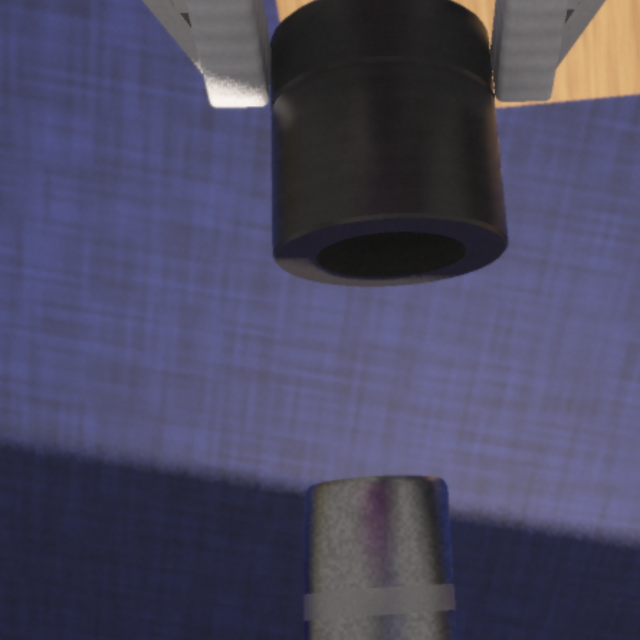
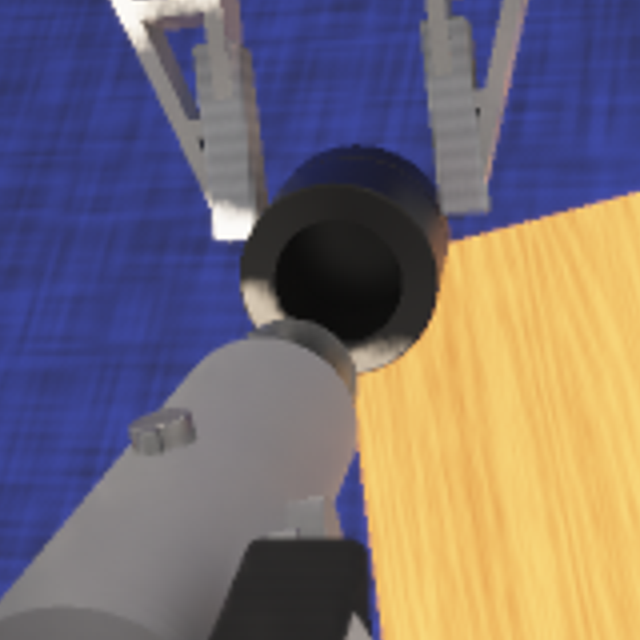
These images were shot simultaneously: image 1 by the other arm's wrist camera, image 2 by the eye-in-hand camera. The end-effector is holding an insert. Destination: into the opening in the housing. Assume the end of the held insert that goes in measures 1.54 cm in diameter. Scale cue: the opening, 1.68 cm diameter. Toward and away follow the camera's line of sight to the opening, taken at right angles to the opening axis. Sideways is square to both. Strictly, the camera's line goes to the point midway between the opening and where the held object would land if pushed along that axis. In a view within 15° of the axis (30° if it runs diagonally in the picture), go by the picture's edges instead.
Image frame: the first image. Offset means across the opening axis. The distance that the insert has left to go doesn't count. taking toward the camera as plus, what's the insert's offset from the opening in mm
-5 mm

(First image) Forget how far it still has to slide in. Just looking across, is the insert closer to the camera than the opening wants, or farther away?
farther away

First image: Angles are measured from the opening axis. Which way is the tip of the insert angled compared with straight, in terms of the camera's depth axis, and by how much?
Away from the camera, 3°

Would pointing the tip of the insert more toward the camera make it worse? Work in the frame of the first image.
No

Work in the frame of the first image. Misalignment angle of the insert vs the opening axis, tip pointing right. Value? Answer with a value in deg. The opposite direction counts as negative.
1
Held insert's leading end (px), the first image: (376,485)
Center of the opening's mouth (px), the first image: (392,255)
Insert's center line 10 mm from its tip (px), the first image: (379,584)
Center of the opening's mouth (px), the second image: (338,282)
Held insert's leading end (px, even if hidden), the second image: (293,380)
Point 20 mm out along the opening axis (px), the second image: (317,328)
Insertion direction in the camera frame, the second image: [0.00, -0.35, 0.94]
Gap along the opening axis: 24 mm
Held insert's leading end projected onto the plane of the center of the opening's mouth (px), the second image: (322,318)
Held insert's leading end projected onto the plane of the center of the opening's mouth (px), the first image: (366,269)

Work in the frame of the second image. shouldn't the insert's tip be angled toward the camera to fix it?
yes

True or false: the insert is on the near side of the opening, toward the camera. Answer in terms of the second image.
False
